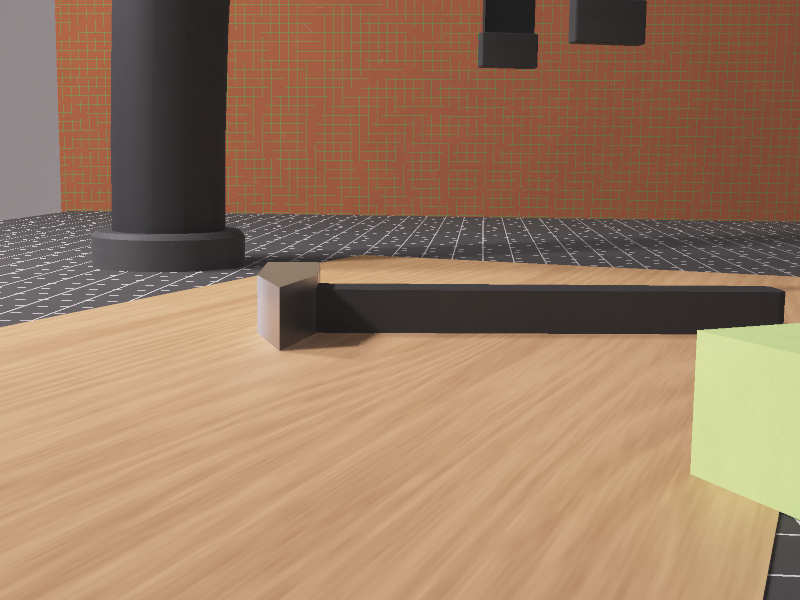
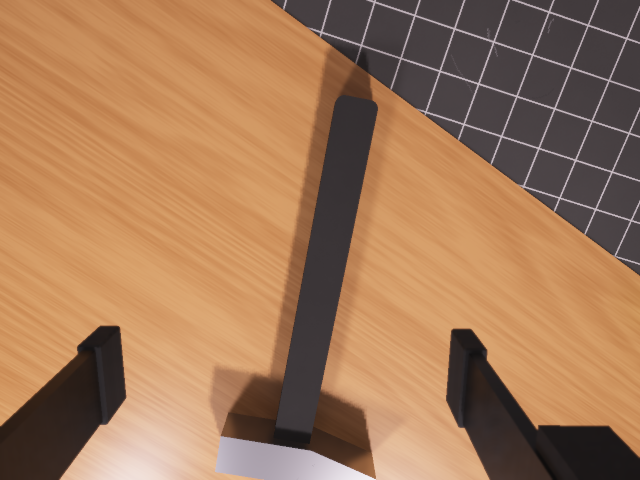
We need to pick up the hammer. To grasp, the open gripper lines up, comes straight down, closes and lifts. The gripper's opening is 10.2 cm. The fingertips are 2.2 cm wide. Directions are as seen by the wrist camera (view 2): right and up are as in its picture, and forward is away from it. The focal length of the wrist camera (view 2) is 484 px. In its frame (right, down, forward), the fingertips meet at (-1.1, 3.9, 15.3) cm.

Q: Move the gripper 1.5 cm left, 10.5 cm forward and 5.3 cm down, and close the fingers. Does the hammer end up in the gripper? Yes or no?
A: No

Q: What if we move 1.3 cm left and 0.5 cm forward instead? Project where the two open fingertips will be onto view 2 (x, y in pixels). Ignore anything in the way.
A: (89, 359) and (403, 361)

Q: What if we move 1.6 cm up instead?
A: (124, 310) and (448, 313)

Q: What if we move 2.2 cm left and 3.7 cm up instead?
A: (53, 244) and (377, 247)

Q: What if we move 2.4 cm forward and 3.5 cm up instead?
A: (150, 249) and (430, 251)

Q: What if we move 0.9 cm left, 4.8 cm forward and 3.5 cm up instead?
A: (150, 248) and (396, 250)

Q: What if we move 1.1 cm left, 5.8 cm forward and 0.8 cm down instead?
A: (152, 347) and (387, 349)

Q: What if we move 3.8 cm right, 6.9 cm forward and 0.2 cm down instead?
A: (269, 329) and (492, 331)

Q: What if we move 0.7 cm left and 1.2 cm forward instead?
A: (118, 353) and (417, 356)
